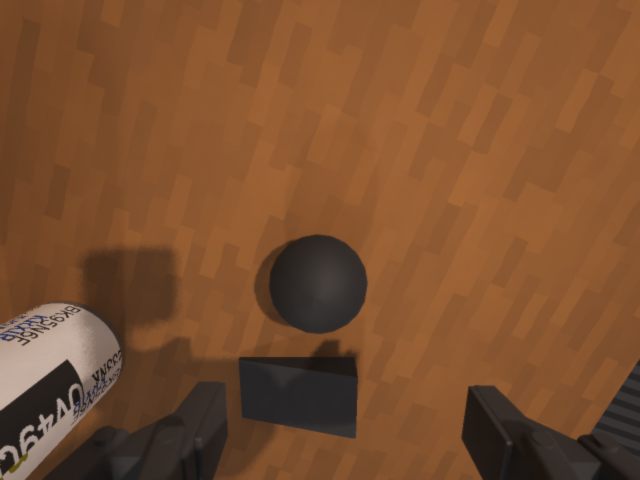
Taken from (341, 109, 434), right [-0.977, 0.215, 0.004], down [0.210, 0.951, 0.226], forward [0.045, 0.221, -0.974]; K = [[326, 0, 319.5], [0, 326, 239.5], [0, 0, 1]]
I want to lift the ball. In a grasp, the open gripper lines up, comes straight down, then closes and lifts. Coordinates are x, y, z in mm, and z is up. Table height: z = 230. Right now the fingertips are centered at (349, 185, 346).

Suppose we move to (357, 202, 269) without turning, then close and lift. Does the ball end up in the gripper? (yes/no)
no

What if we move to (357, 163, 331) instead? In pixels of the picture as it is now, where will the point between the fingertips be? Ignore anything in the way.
(308, 328)

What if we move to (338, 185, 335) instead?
(374, 381)

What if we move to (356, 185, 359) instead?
(325, 448)

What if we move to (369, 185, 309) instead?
(293, 356)

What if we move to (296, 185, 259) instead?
(426, 280)

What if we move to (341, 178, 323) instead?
(360, 346)

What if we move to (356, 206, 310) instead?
(333, 393)
